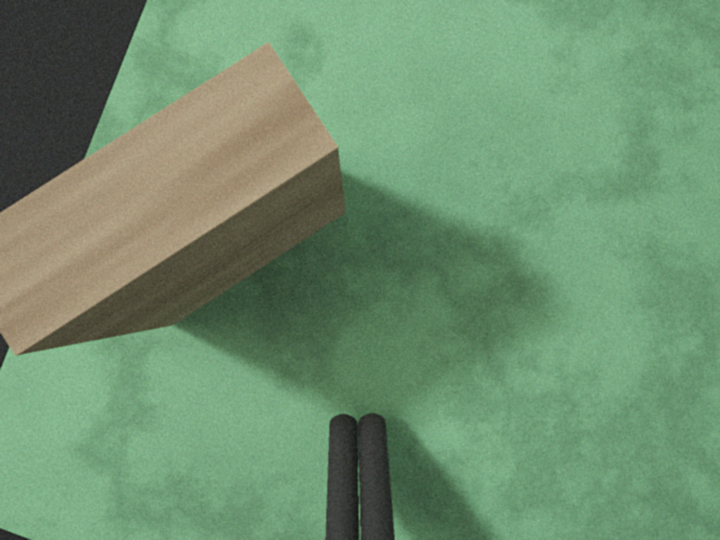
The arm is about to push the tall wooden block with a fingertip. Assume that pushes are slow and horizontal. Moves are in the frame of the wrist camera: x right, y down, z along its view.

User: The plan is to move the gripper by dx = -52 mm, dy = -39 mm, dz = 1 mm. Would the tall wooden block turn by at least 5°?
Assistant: Yes
